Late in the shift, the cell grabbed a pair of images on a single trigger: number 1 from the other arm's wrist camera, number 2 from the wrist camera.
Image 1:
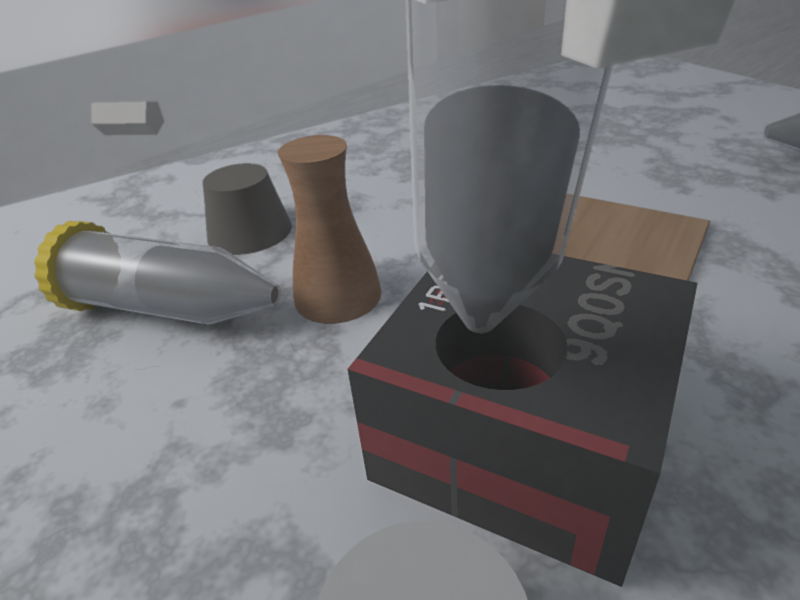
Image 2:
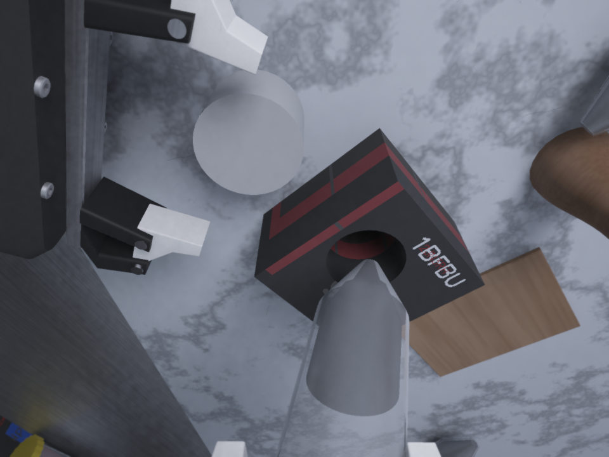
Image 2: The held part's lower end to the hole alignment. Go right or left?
left

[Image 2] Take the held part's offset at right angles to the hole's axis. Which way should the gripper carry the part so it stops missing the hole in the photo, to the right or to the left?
It should carry it to the left.

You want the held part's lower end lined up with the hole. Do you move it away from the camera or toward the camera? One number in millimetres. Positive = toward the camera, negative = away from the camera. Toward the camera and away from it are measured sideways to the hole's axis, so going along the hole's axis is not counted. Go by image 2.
-5.6

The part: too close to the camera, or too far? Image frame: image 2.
Too close

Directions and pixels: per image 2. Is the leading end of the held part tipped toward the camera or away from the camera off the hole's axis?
away

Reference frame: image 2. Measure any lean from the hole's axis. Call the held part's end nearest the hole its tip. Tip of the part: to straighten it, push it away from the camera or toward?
Toward

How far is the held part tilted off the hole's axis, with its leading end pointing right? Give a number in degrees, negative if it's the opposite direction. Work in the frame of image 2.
11.6

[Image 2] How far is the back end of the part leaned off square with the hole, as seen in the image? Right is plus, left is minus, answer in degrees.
-11.6°

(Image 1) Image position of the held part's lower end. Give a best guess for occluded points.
(480, 320)

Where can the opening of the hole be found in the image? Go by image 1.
(500, 342)

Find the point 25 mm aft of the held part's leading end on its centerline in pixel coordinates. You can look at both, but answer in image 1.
(488, 241)

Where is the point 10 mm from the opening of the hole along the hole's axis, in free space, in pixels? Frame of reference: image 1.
(501, 309)

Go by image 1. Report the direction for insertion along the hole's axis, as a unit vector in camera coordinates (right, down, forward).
[0.07, 0.79, 0.60]

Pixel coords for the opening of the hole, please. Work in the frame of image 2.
(365, 261)

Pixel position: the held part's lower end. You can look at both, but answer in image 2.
(369, 266)

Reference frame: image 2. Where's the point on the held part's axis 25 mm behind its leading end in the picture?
(362, 317)

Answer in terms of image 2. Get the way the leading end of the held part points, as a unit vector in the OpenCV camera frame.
[0.22, -0.55, 0.80]

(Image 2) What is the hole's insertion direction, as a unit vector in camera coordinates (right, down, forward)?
[0.01, -0.61, 0.79]

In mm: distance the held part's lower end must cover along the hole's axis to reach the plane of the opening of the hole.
9.0 mm

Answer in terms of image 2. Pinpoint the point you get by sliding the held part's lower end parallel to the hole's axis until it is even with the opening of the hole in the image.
(366, 250)

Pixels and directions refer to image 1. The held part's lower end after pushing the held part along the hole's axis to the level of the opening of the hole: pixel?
(479, 350)
